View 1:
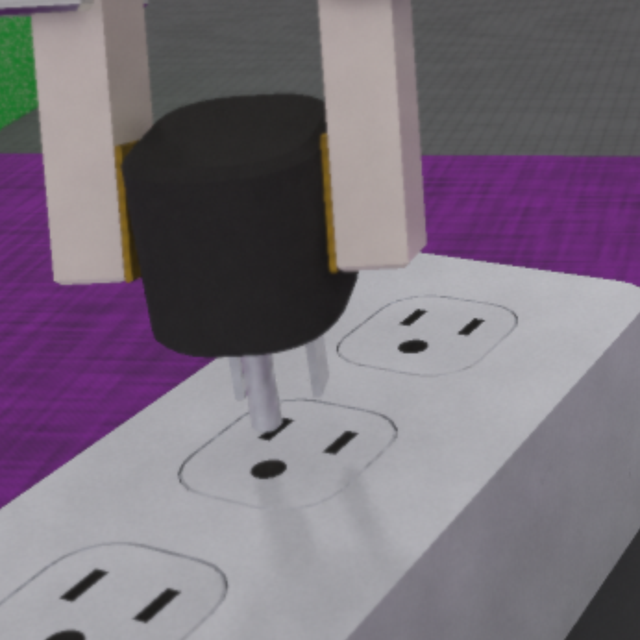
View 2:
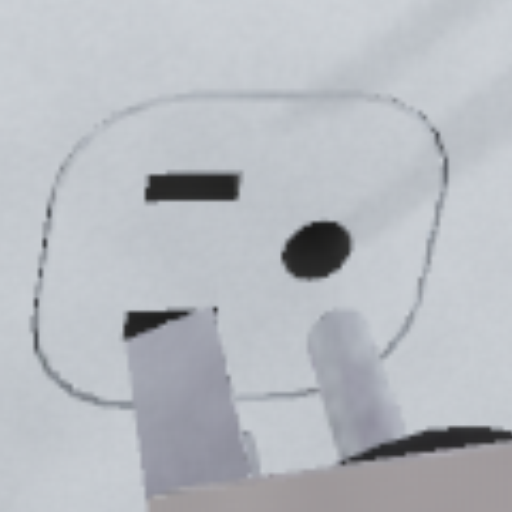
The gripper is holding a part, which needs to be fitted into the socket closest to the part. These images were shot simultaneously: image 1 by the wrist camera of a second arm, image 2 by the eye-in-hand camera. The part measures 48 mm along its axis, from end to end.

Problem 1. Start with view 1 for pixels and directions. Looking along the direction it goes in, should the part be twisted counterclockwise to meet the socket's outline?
No.
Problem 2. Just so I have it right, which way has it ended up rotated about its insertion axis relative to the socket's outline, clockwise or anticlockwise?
Anticlockwise
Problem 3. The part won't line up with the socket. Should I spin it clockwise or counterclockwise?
Spin it 22.0° clockwise.
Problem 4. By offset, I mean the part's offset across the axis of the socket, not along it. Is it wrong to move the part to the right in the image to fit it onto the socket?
No
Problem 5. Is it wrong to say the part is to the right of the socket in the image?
Yes
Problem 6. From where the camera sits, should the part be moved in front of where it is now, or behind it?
in front
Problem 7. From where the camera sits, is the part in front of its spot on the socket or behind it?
behind
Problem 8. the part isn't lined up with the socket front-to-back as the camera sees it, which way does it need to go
forward, toward the camera
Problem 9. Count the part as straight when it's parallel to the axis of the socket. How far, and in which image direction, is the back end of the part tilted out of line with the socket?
2.1° to the left
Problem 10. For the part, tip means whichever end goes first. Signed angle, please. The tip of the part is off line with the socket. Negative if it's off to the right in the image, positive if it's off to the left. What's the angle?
-2.1°
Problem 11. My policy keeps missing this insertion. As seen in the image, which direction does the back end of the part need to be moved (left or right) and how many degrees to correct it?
Right, 2.1 degrees
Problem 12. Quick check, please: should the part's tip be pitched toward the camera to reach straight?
Yes
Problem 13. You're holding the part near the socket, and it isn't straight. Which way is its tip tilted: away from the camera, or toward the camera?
away
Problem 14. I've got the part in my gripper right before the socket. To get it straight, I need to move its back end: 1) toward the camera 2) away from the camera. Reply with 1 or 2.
2
